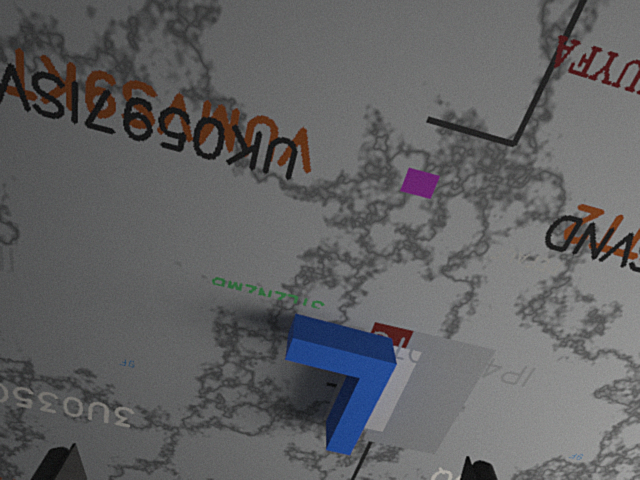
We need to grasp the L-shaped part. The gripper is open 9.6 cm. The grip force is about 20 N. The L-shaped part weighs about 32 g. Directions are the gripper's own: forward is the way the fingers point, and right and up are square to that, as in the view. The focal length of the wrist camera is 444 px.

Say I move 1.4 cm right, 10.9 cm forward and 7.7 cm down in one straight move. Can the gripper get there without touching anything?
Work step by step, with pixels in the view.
Path of the gripper's tip: [271, 467] to [321, 378]
Height above the table: 12.2 cm to 1.3 cm
Nothing is in the way.
Answer: Yes.

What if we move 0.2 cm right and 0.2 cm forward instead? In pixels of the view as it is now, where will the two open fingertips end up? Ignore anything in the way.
[93, 452] and [464, 465]

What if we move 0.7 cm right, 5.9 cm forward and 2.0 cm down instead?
[185, 360] and [430, 368]

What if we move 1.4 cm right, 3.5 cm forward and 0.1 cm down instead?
[178, 366] and [473, 376]
